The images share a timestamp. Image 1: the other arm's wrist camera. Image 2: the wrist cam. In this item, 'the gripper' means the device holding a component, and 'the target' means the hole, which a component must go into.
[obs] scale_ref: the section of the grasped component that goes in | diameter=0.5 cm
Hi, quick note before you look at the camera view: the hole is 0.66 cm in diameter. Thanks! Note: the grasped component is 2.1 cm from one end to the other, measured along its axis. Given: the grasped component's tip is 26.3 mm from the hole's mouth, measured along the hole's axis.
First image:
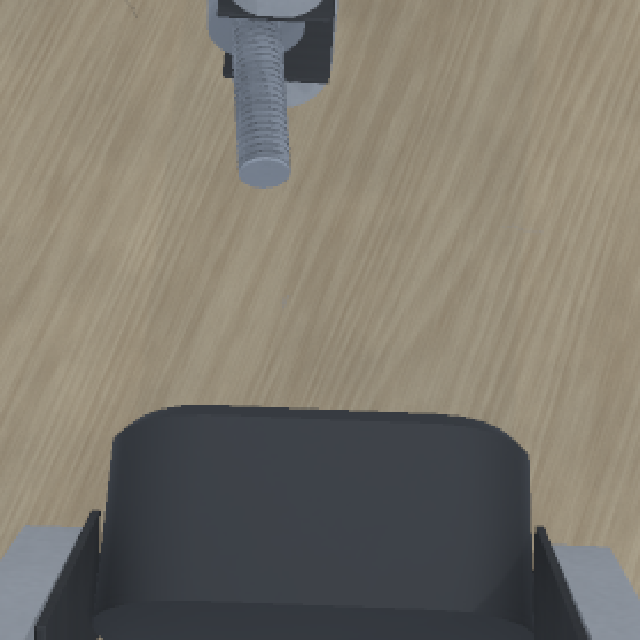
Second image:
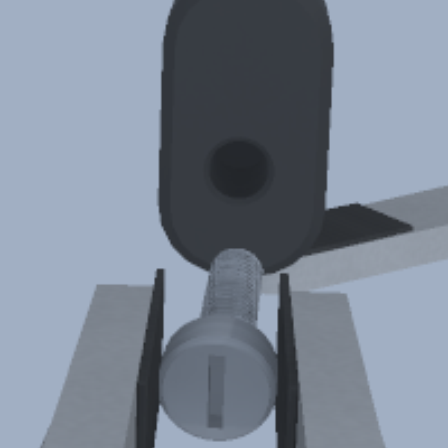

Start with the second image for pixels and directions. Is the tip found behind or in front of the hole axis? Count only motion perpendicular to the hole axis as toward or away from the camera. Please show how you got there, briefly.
The second image: tip at (236, 271), hole at (238, 171)
The first image: tip at (264, 174), hole at (266, 445)
Let g be the gap along the axis, d the offset away from the second image's camera, and s the offset to the right in the second image
s ≈ 0.3 mm
In the second image it looks 9.2 mm out along the axis: 0.29 g + 0.96 d = 9.2
In the first image it looks 24.6 mm out along the axis: 0.93 g - 0.02 d + 0.36 s = 24.6
Solving: g = 26.4 mm, d = 1.6 mm
Answer: Behind

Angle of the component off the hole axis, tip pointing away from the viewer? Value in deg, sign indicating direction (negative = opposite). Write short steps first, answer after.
If it were straight, the component would be seen about 21° from end-on
It's seen about 27° from end-on
Its back end leans 27 - 21 = 6° away from the viewer, so its tip points toward the viewer
Answer: -6

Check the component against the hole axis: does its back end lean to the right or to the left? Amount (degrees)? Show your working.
Tip at (236, 271)
20 mm back along its center line: (217, 383)
If it were straight, that would be at (232, 360)
The difference has a component of 13.4 px to the left
At about 12.6 px/mm, that's 13.4 / 12.6 = 1.1 mm
Its back end leans asin(1.1 / 20) = 3° that way, so its tip points to the right
Answer: 3 degrees left
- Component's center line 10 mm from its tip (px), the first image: (259, 88)
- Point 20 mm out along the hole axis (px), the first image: (279, 236)
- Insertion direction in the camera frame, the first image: [-0.03, 0.88, -0.48]
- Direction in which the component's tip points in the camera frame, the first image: [0.07, 0.85, -0.52]
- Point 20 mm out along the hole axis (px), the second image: (235, 231)
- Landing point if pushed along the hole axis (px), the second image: (240, 186)
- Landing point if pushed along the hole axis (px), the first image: (246, 443)
